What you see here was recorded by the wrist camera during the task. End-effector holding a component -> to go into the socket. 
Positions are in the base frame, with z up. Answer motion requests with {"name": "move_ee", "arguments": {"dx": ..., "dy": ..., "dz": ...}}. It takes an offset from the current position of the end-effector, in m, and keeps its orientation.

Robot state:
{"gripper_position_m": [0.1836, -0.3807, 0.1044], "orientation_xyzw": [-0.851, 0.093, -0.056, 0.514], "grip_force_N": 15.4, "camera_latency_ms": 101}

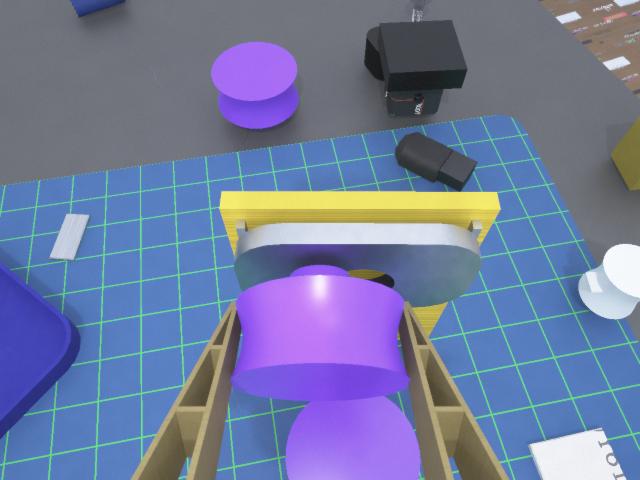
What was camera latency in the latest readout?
101 ms
